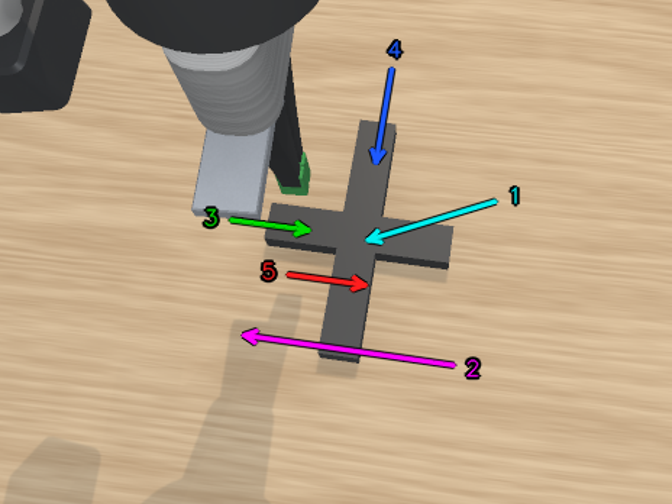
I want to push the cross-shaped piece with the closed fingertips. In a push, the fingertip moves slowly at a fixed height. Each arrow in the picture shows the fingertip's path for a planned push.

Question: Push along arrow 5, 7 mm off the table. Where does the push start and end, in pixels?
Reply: From (288, 274) to (364, 285)

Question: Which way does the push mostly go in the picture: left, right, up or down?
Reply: right

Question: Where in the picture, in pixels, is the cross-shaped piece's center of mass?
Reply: (359, 236)

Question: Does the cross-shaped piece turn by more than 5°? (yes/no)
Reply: yes
